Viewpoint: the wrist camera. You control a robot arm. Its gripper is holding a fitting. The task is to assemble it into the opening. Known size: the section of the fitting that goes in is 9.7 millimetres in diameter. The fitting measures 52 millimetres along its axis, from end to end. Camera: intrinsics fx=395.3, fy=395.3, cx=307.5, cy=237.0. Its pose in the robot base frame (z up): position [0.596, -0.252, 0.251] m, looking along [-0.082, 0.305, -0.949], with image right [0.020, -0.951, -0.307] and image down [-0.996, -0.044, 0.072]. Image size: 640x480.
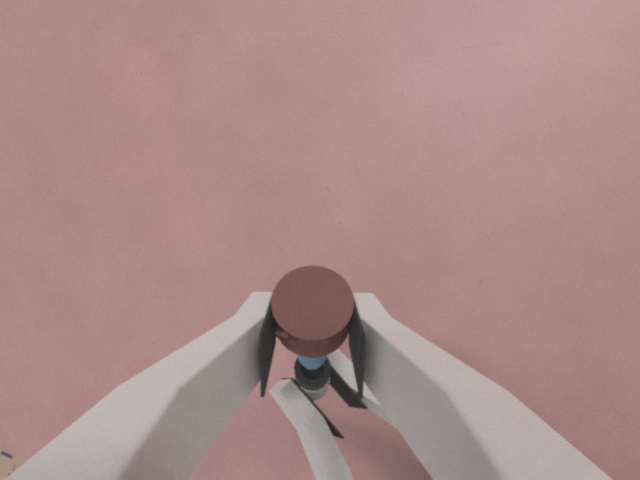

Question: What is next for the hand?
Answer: Move the fitting 1.7 mm to the near side. Then guide it straight in.
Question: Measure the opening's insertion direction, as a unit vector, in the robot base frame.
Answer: [-0.66, 0.21, -0.72]
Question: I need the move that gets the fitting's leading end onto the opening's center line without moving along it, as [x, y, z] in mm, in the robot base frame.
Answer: [-1.3, -0.6, 1.0]
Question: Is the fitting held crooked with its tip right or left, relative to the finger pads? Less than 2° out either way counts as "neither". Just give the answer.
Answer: neither
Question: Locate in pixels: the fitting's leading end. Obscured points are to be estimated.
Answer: [312, 358]
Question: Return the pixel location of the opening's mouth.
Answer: [312, 367]
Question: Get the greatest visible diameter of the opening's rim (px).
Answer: 24
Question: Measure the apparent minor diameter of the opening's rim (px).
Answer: 23
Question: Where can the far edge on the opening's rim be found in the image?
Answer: [312, 356]
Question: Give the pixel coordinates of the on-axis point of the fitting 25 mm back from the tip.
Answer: [312, 334]
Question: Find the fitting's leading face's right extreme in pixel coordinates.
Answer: [323, 358]
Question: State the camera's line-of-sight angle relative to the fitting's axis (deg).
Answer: 19
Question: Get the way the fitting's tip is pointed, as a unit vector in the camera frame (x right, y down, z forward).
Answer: [0.01, 0.59, 0.81]
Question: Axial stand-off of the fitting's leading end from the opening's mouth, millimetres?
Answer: 6.6 mm
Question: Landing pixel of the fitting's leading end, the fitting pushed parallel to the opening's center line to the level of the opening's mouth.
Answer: [312, 363]
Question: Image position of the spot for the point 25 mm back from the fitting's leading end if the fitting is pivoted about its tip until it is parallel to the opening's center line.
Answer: [312, 334]
